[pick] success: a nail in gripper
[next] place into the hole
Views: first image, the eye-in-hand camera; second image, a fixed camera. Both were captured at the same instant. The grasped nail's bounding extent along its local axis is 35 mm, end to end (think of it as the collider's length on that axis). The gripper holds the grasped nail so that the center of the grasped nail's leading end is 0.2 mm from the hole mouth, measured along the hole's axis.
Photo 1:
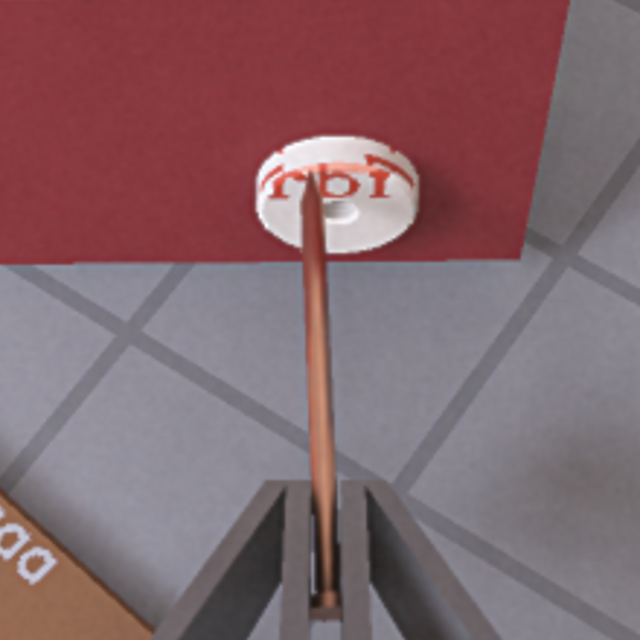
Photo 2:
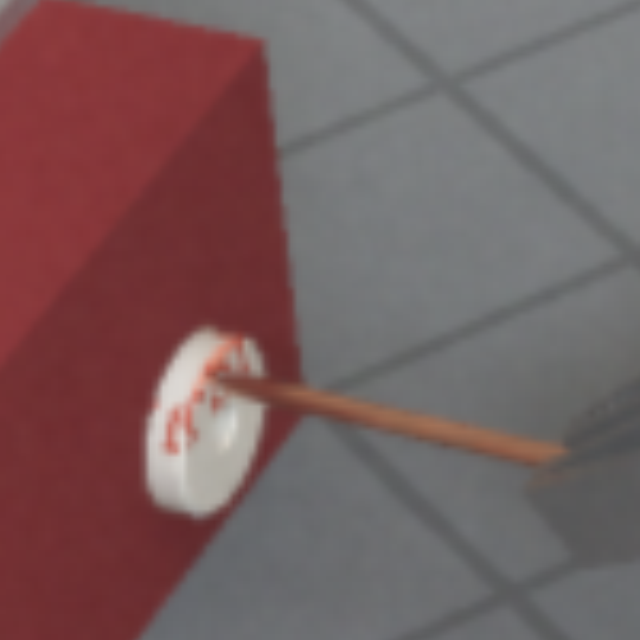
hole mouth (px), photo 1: (337, 212)
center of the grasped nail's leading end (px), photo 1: (310, 170)
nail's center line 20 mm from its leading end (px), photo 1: (320, 412)
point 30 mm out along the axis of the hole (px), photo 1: (338, 563)
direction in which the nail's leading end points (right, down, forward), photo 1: [-0.04, -0.95, 0.32]
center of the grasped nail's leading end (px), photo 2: (206, 377)
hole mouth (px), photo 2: (225, 427)
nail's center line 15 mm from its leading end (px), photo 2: (407, 424)
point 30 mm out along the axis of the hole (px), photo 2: (617, 510)
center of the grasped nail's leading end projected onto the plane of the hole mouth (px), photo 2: (204, 376)
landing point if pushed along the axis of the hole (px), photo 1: (310, 168)
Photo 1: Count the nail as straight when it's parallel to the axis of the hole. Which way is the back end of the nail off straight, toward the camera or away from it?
Away from the camera, by 4°.
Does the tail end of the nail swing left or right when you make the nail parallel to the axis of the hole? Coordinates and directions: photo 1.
left
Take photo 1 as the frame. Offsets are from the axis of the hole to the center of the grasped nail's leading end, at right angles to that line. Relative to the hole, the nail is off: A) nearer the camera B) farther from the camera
A
